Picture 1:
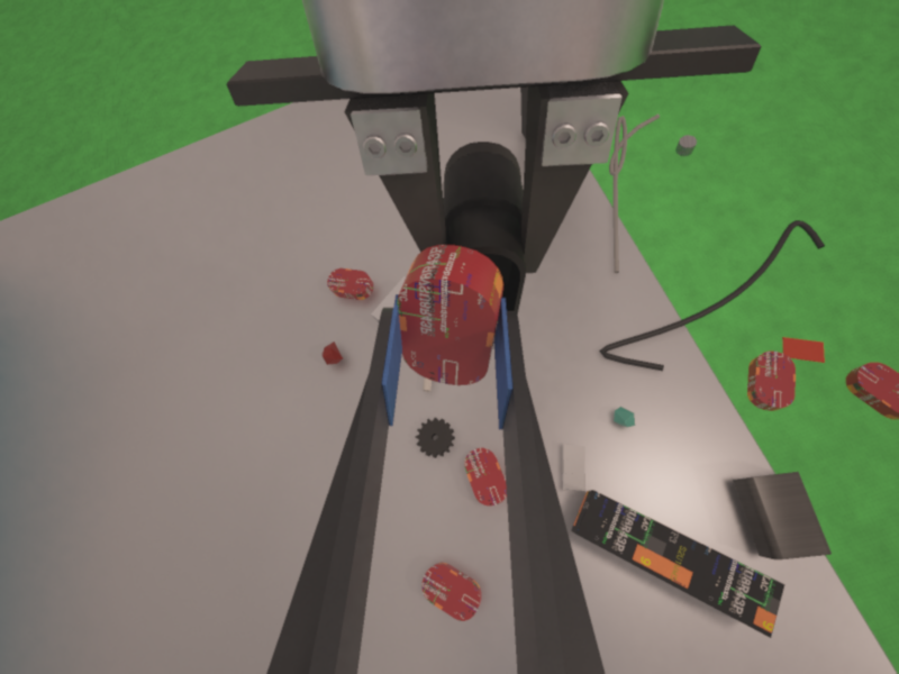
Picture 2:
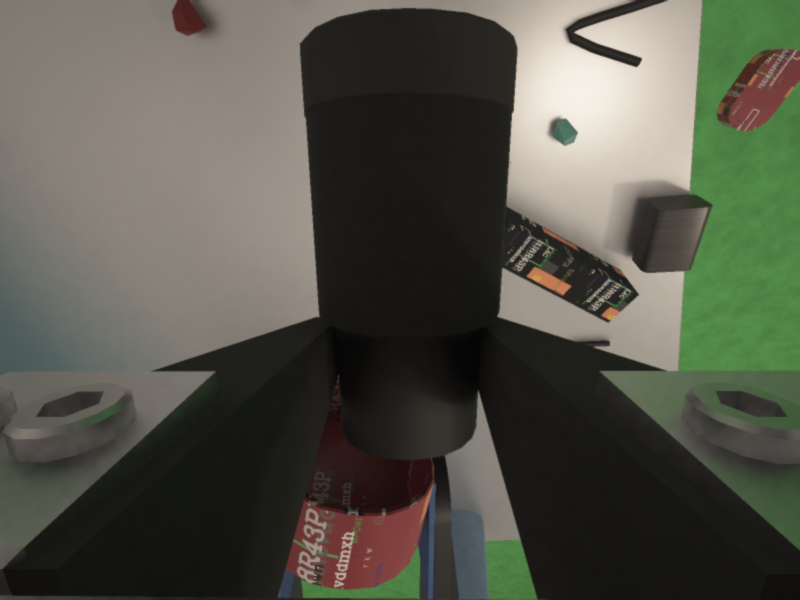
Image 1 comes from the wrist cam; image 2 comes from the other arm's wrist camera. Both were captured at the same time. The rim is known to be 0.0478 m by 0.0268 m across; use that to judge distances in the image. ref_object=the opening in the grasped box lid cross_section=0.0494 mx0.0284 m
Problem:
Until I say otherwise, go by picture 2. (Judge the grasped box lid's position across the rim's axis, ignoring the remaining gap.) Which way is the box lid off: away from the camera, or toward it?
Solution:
toward

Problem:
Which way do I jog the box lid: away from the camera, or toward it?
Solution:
away

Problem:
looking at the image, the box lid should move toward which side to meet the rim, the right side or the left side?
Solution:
the right side

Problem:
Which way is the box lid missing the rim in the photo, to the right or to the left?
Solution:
It's missing it to the left.

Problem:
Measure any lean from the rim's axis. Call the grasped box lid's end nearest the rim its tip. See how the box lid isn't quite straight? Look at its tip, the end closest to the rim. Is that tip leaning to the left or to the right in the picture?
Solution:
Right

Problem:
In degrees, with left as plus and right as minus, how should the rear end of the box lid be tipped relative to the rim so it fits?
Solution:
-11°
